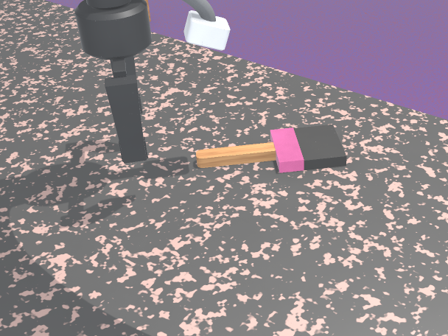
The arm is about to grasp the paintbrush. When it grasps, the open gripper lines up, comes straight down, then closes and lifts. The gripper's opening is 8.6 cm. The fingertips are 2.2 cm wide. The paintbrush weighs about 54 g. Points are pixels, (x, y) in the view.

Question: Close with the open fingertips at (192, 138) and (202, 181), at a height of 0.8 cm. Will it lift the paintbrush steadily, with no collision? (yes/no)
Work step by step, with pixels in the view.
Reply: Way in: clear.
The fingers overlap it by 0.4 cm from their tips.
Width at the pads: 1.7 cm
Once gripped, the pads press on it head-on.
Weight: about 54 g
Center of mass: (285, 149), 9.0 cm horizontally from the middle of where it's gripped
The pads can hold that.
Answer: yes
